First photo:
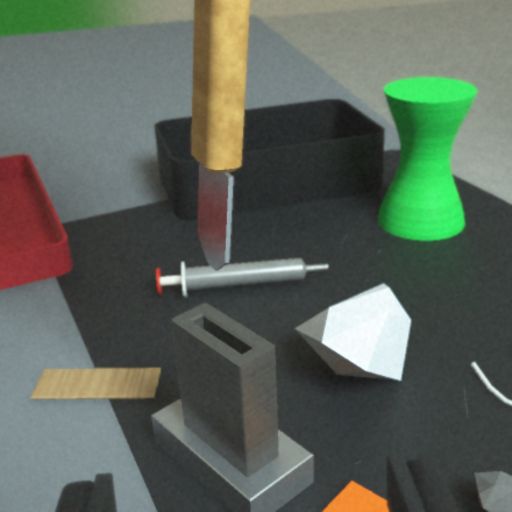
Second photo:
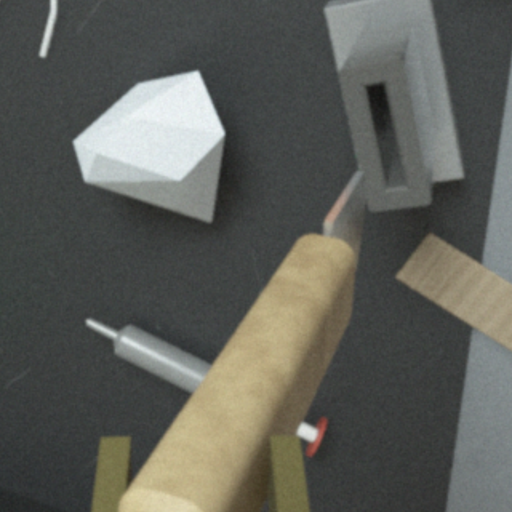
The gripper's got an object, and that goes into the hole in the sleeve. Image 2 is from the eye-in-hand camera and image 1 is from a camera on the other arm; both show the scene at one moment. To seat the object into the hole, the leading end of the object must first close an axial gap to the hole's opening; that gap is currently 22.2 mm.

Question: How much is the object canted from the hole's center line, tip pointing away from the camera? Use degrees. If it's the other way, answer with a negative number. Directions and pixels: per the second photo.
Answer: 0
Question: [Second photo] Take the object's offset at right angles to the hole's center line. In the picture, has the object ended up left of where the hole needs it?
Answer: Yes
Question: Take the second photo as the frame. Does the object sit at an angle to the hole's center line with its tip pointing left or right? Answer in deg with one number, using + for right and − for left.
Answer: 6
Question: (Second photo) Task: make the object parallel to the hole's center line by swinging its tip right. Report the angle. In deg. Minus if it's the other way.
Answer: -6
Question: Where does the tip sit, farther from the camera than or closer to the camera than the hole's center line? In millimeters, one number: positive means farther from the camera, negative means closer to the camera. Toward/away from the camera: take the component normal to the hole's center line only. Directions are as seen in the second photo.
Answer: 13
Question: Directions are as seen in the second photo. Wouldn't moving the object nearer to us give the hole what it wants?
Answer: Yes
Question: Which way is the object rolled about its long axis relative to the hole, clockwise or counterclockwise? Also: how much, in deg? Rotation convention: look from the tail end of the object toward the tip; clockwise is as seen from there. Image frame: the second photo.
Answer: 16 deg clockwise
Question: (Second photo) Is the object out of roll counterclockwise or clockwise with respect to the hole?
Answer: Clockwise
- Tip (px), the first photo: (212, 265)
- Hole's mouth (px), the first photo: (221, 332)
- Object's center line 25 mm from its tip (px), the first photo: (214, 206)
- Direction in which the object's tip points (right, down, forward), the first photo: [-0.05, 0.90, 0.43]
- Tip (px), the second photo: (363, 209)
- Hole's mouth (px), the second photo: (385, 138)
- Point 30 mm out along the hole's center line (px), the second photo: (376, 176)
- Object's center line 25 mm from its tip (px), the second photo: (341, 247)
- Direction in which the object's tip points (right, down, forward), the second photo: [0.36, -0.28, 0.89]
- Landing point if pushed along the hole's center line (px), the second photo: (370, 178)
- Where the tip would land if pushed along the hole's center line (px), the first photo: (216, 314)
